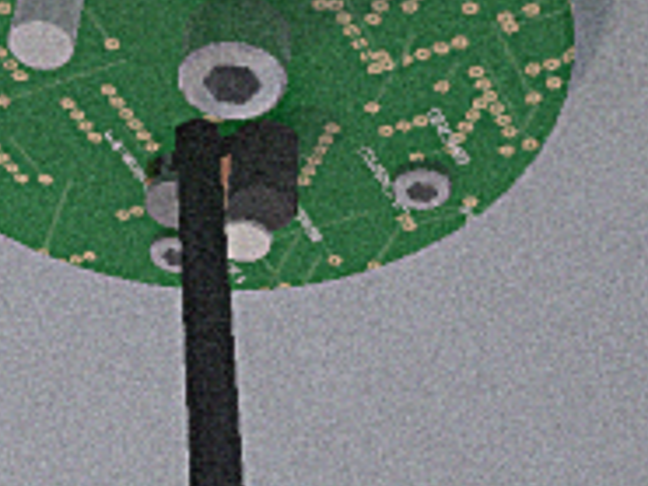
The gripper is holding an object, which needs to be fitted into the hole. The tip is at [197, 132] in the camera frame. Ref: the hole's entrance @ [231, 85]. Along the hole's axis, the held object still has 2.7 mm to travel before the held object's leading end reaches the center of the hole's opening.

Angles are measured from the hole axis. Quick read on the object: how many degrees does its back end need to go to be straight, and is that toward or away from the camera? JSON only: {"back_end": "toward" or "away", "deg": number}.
{"back_end": "away", "deg": 4}
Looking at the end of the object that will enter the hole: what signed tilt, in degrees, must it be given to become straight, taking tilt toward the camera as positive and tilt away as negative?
4°
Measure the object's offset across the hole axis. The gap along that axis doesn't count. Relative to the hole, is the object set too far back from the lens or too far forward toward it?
Too far back from the lens, 3.1 mm.
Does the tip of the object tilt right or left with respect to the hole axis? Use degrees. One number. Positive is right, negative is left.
-7
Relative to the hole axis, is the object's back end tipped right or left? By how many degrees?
7° right
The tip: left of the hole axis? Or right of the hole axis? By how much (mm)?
2.3 mm left
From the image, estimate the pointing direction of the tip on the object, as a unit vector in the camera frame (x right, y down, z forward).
[0.02, -0.73, 0.68]
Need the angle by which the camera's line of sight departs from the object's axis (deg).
43
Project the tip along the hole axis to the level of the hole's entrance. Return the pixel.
[200, 108]
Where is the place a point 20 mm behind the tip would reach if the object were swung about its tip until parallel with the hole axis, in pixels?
[172, 332]
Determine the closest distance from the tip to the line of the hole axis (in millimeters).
3.8
